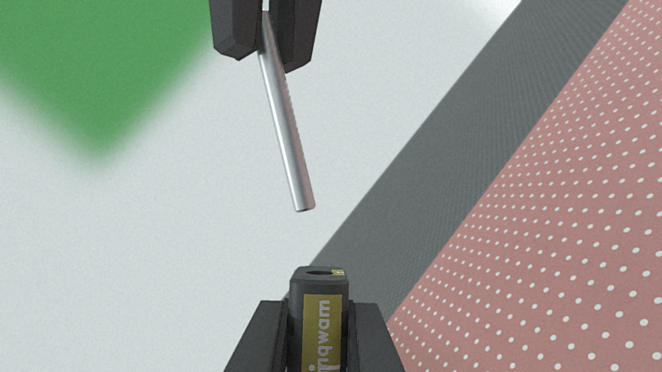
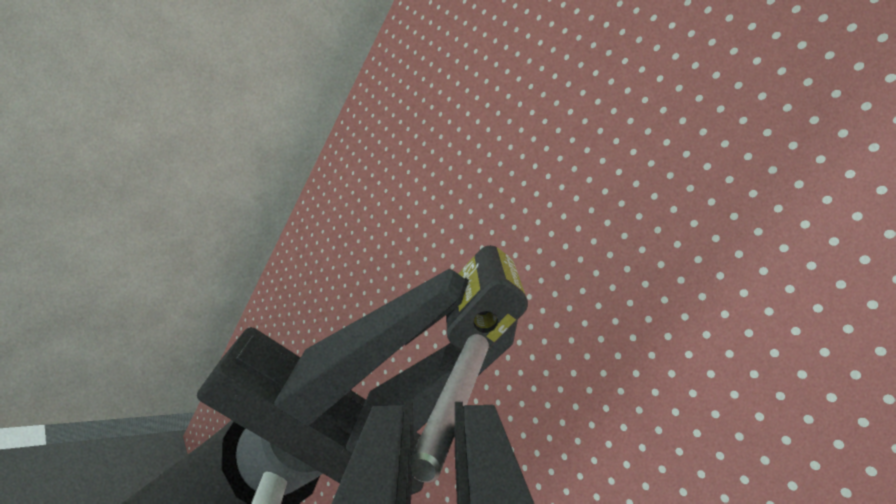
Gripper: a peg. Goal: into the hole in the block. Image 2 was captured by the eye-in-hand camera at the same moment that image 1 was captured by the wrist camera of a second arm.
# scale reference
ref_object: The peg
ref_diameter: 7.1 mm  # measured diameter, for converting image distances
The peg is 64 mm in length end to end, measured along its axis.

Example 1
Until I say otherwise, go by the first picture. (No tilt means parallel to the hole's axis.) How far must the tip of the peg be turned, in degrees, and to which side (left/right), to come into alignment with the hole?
15 degrees, left
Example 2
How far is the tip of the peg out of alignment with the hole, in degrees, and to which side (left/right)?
15 degrees, right
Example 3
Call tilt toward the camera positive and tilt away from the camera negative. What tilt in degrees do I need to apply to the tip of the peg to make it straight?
+4°
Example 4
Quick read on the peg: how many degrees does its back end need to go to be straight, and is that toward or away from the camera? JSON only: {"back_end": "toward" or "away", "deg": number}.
{"back_end": "away", "deg": 4}
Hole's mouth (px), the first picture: (320, 272)
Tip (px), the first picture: (305, 210)
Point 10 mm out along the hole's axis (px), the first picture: (320, 240)
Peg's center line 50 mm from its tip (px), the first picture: (269, 55)
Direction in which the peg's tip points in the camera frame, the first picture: [0.23, 0.97, 0.02]
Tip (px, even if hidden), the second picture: (477, 343)
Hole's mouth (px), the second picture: (485, 322)
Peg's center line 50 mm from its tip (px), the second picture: (439, 432)
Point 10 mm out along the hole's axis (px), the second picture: (488, 336)
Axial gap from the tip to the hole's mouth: 19.3 mm
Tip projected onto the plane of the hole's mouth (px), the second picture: (473, 315)
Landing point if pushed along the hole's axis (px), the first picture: (303, 272)
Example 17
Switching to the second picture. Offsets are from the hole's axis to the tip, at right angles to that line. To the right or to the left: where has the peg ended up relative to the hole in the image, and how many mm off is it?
To the left, 3.8 mm
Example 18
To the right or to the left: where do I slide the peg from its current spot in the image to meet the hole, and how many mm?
To the right, 3.8 mm
